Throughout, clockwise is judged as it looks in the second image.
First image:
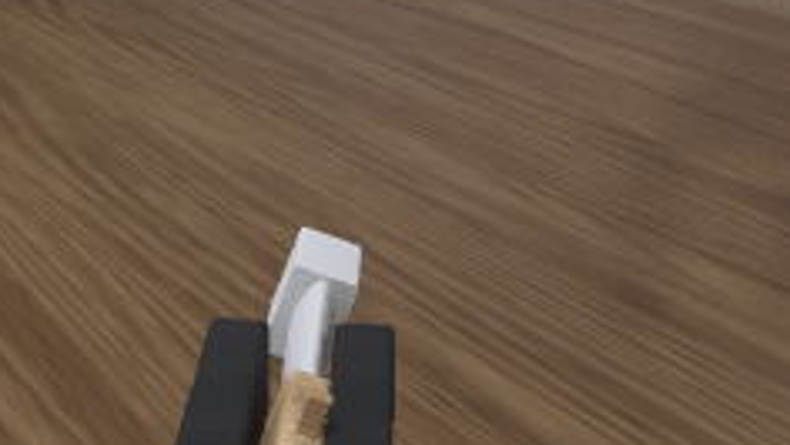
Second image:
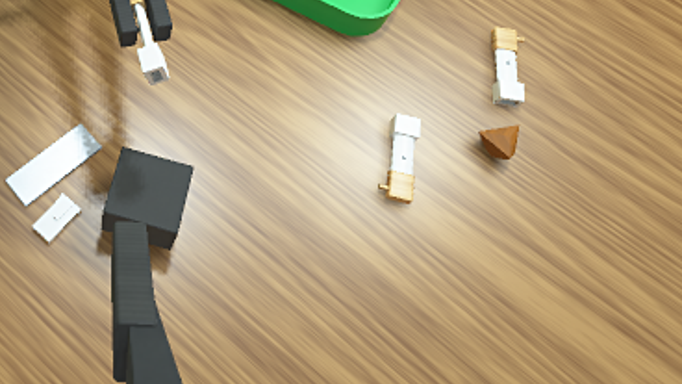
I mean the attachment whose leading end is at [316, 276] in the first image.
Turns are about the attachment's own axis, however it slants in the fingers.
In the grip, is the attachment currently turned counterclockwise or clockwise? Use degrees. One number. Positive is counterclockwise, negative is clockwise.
+19
